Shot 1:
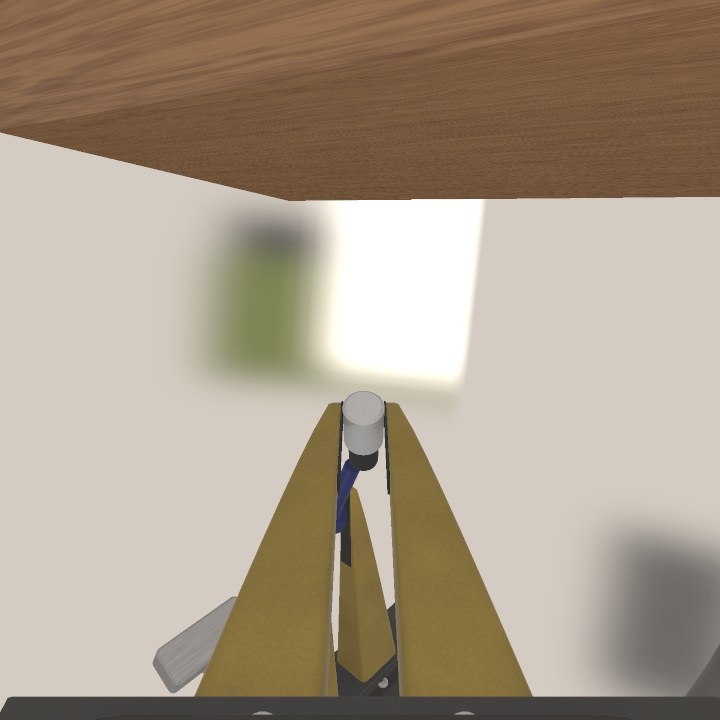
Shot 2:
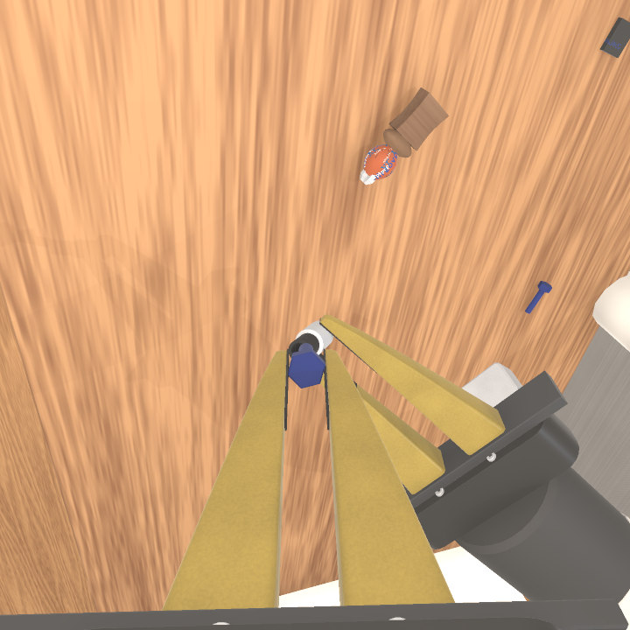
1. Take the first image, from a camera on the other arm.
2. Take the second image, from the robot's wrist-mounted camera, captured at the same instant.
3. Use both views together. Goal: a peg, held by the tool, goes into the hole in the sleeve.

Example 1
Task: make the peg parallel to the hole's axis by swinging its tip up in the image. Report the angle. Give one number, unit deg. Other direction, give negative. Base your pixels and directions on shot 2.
5

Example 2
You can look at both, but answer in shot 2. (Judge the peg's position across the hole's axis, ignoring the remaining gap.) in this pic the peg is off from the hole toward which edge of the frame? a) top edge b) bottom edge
a

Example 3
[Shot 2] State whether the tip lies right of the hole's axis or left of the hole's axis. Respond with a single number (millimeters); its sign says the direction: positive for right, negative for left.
3.8
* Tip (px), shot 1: (352, 465)
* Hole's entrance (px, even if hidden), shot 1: (363, 458)
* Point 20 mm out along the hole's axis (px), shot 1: (363, 485)
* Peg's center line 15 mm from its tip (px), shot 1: (342, 489)
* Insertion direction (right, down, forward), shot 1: [0.00, -0.64, -0.77]
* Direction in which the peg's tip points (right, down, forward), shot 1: [0.28, -0.72, -0.63]
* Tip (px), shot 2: (306, 350)
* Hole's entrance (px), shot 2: (299, 351)
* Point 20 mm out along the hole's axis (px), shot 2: (283, 365)
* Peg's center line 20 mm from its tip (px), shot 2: (306, 360)
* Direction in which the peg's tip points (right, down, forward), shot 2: [-0.03, -0.13, 0.99]
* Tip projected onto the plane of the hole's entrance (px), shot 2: (307, 348)
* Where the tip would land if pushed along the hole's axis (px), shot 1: (352, 462)

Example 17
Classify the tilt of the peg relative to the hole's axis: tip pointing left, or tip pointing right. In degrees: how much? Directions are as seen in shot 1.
17 degrees right

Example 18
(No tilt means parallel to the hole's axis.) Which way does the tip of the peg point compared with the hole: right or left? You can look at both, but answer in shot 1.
Right
